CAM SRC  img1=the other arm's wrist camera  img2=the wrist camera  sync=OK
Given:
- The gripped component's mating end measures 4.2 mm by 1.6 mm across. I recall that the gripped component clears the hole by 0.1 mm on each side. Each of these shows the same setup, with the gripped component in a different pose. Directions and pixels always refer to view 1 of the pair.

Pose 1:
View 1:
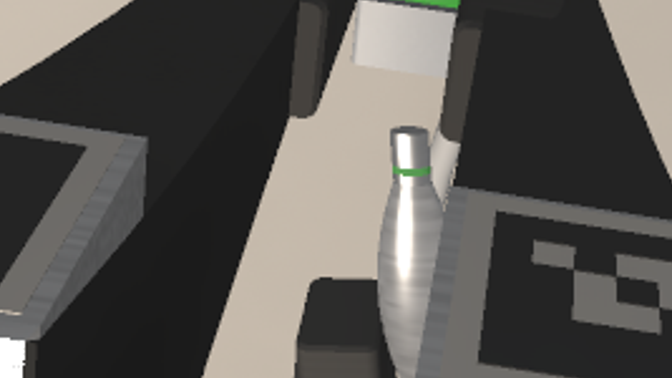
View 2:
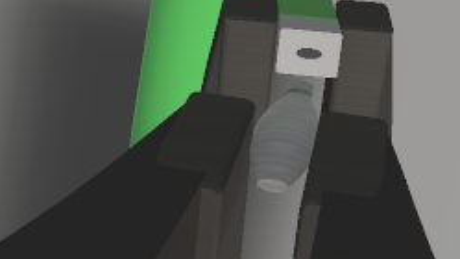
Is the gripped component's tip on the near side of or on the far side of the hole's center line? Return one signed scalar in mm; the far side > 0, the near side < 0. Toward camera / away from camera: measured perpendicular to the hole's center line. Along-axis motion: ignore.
-2.8

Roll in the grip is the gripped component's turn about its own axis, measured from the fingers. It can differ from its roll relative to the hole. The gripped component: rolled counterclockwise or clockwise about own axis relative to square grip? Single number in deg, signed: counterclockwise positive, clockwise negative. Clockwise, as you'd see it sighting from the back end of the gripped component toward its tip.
0

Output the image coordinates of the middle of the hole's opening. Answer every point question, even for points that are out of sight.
(406, 49)

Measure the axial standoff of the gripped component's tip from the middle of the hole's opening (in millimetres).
8.4 mm

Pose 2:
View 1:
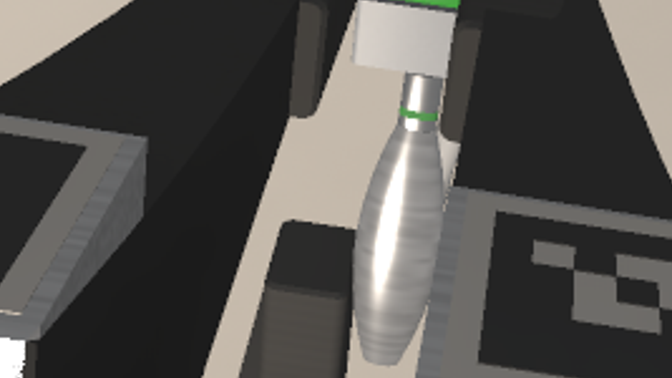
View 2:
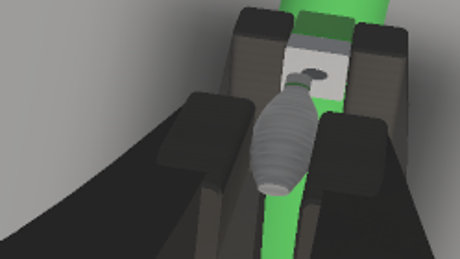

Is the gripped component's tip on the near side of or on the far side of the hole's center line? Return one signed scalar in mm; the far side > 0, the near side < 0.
-0.1

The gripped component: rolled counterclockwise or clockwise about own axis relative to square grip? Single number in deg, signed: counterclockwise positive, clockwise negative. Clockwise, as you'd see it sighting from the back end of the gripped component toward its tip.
0

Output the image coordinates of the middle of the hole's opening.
(406, 49)

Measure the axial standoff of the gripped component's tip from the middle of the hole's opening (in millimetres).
2.5 mm

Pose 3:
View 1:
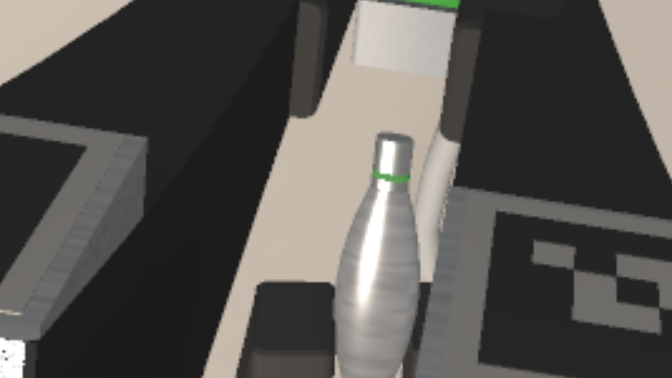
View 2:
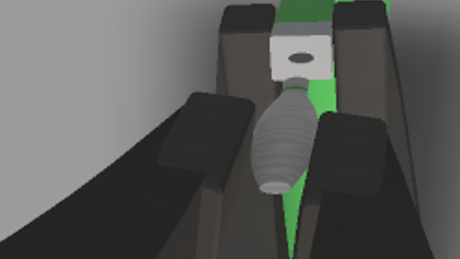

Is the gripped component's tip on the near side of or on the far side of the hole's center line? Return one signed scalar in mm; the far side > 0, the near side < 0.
0.0

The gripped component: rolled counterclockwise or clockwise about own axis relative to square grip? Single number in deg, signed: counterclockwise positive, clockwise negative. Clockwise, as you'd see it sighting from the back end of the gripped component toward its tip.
10

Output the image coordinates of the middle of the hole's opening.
(406, 49)

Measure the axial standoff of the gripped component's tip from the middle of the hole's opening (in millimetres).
11.7 mm

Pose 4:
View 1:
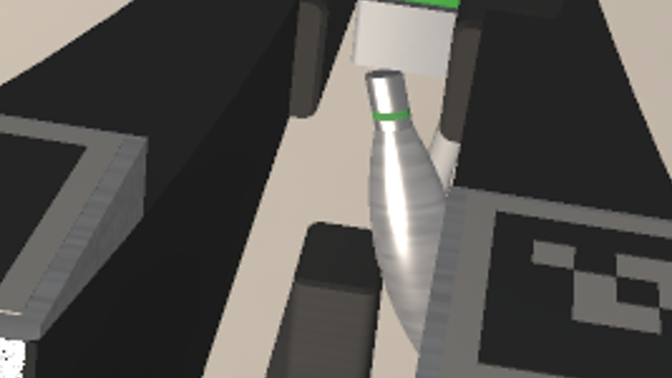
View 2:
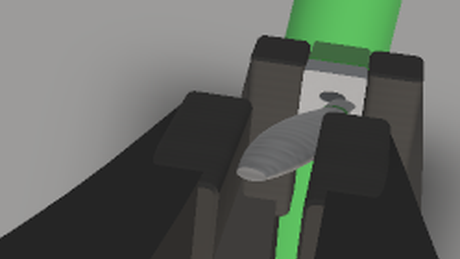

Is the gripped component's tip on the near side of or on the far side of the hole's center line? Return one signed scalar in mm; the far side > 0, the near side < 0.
0.2

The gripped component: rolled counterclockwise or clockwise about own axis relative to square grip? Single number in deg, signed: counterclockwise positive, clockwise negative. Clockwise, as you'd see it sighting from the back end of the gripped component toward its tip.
1

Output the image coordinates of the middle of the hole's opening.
(406, 49)

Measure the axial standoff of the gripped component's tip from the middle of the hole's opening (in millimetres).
3.5 mm
